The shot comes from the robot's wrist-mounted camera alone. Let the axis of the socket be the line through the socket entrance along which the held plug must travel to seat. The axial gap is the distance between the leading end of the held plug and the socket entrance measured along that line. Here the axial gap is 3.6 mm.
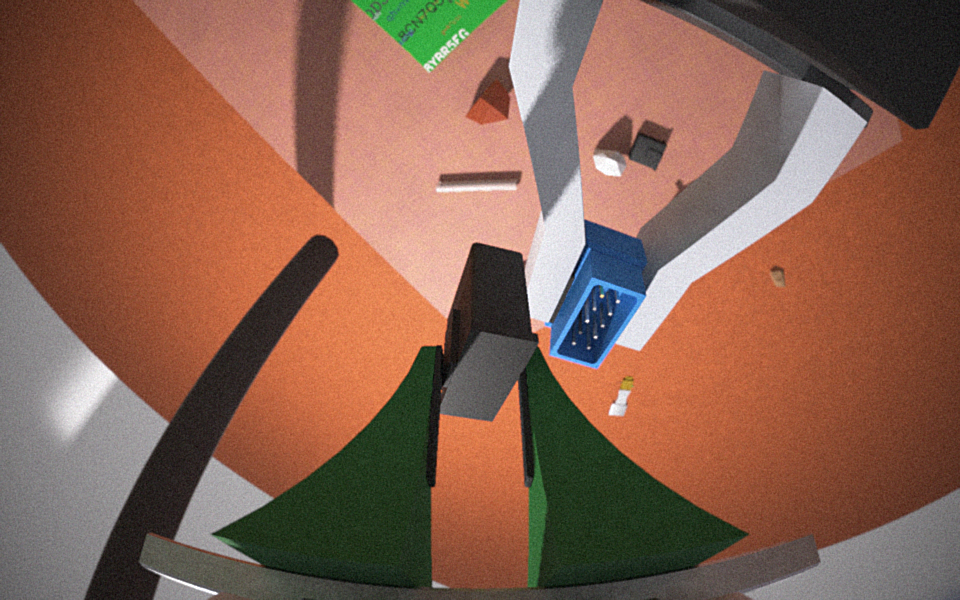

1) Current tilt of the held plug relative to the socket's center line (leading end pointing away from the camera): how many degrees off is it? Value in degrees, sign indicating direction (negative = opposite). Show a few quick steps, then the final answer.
Leading end at (482, 289)
20 mm back along its center line: (482, 360)
If it were straight, that would be at (465, 356)
The difference has a component of 3.7 px away from the camera
At about 3.62 px/mm, that's 3.7 / 3.62 = 1.0 mm
Its tail end leans asin(1.0 / 20) = 3° that way, so its leading end points toward the camera
So: -3
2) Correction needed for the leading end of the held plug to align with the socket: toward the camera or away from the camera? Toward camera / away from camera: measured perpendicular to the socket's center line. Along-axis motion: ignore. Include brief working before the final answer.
Leading end at (482, 289), socket at (595, 327)
Gap along the axis ≈ 3.6 mm
Pushed straight in, it lands at (485, 279)
Its miss has a component of 39.6 px toward the camera
Scale that way ≈ 3.29 px/mm
Offset = 39.6 / 3.29 = 12.0 mm
So: away
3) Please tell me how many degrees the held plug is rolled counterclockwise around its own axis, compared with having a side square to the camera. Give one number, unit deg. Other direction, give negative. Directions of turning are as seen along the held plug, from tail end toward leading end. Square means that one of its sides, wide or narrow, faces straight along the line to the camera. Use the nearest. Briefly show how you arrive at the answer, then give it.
Across its leading end, its midline runs from (458, 284) to (506, 294)
Square to the camera, that would run from (457, 289) to (507, 289)
So it's rolled about 16° clockwise
So: -16
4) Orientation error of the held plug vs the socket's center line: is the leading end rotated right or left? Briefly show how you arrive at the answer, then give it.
Leading end at (482, 289)
20 mm back along its center line: (482, 360)
If it were straight, that would be at (465, 356)
The difference has a component of 17.4 px right
At about 5.34 px/mm, that's 17.4 / 5.34 = 3.3 mm
Its tail end leans asin(3.3 / 20) = 9° that way, so its leading end points left
So: left
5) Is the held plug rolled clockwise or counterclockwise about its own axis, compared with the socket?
clockwise
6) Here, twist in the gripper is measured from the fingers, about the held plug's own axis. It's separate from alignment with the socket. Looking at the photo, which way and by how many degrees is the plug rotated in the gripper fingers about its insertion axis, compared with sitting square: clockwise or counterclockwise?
clockwise, 16°
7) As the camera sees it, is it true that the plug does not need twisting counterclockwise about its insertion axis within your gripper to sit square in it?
No
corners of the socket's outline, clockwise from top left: (594, 283), (639, 298), (595, 365), (555, 353)
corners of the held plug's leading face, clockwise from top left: (472, 240), (524, 252), (490, 329), (446, 321)
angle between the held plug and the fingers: 0°
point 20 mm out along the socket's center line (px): (597, 393)
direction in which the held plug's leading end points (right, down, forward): [0.00, -0.68, 0.73]
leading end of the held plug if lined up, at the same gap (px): (595, 338)
